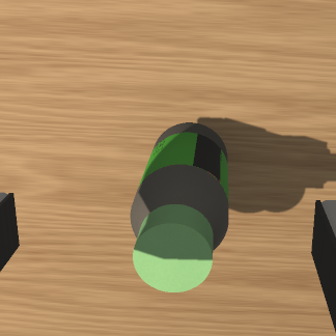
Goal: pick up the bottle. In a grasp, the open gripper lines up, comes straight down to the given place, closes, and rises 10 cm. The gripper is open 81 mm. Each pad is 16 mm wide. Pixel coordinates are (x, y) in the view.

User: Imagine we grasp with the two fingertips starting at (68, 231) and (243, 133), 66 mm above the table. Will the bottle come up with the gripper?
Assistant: No.
